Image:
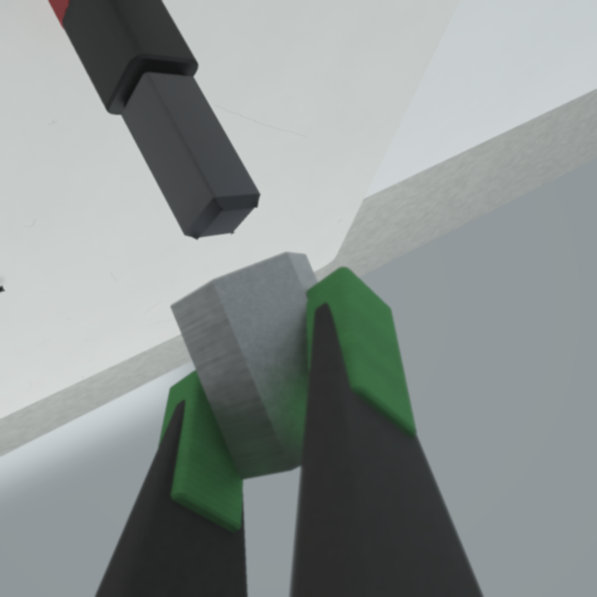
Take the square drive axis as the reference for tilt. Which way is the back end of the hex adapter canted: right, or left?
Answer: It's canted left.

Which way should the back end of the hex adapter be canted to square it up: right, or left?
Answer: It should be canted right.

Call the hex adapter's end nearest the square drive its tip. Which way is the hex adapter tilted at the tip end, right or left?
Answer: Right

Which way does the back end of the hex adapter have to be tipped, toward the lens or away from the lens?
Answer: Toward the lens

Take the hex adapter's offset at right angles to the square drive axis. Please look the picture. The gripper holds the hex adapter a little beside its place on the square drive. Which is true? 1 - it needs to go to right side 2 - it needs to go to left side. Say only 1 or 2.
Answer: 1

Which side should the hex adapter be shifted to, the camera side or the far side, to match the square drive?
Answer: The far side, 3.2 mm.
